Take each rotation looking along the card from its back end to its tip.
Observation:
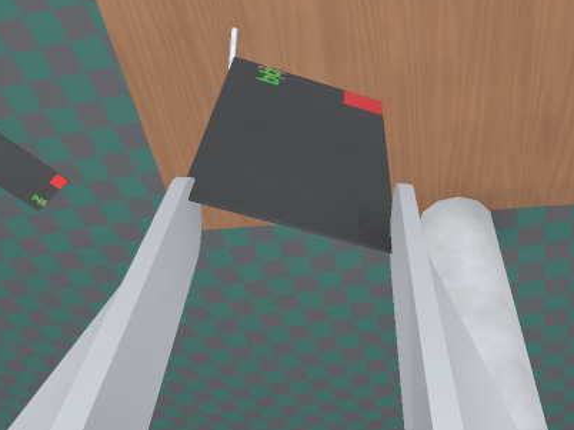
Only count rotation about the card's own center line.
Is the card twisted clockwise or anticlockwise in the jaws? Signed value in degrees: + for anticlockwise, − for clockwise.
-16
